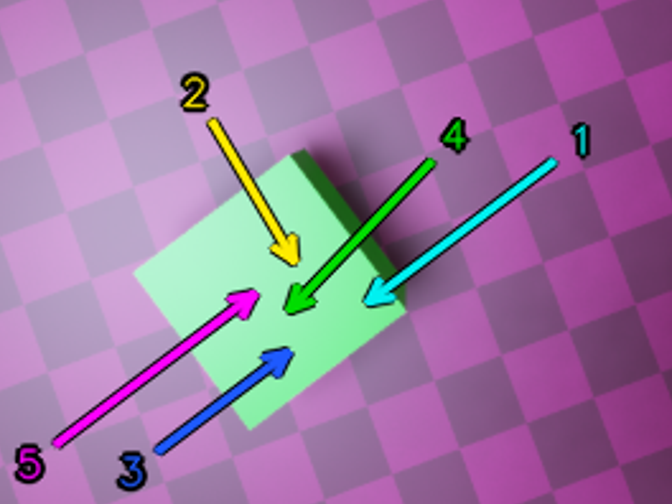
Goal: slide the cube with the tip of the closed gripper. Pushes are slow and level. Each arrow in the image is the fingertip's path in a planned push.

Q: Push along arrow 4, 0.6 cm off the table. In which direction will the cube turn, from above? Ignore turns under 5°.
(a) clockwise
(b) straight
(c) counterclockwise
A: a
